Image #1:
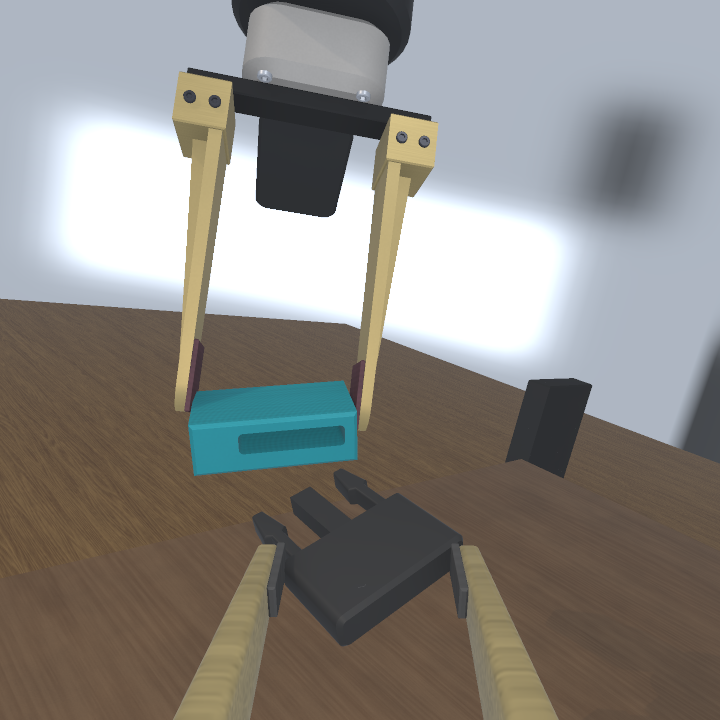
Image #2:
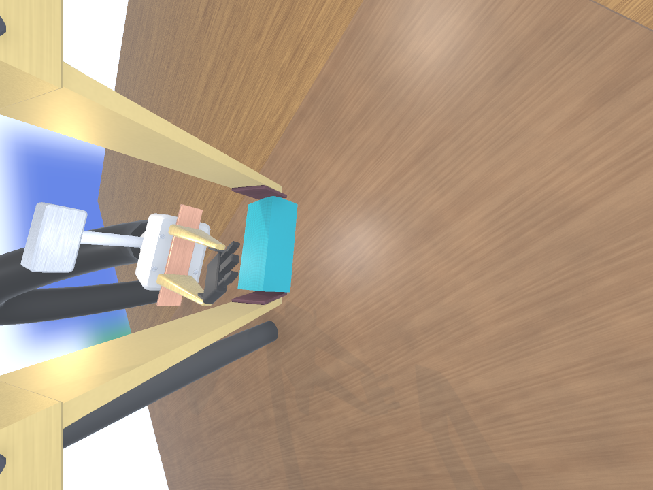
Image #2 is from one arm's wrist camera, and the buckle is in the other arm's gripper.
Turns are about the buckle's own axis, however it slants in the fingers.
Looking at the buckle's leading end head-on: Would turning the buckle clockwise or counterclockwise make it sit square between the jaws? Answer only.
counterclockwise
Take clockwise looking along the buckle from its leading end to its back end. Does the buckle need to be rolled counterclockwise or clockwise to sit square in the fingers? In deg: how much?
counterclockwise, 8.5°
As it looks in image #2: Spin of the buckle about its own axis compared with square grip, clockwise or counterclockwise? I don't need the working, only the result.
clockwise
